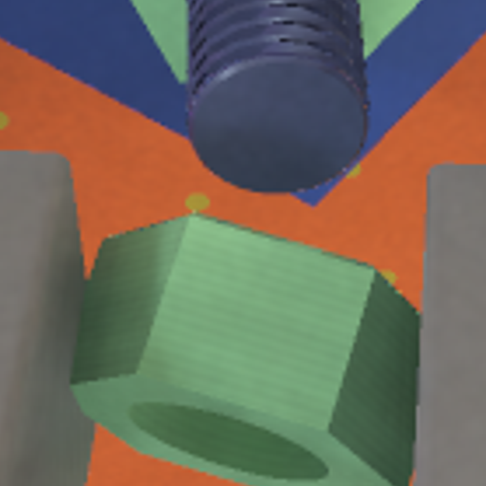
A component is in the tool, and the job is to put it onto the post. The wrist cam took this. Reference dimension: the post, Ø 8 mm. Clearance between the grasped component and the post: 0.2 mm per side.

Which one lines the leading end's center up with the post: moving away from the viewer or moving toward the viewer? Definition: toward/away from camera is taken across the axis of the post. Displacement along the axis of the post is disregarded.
Toward
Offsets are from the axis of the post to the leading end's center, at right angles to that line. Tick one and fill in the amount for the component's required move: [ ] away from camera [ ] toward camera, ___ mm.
Toward camera, 2.6 mm
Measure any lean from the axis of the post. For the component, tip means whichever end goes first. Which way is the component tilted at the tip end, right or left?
Right
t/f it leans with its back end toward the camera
false
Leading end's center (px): (277, 284)
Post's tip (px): (278, 129)
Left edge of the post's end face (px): (188, 134)
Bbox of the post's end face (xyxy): [188, 58, 368, 197]
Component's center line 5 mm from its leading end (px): (240, 400)
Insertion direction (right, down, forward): [-0.08, -0.59, 0.80]
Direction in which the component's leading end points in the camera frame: [0.27, -0.87, 0.42]
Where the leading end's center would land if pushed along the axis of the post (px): (272, 176)
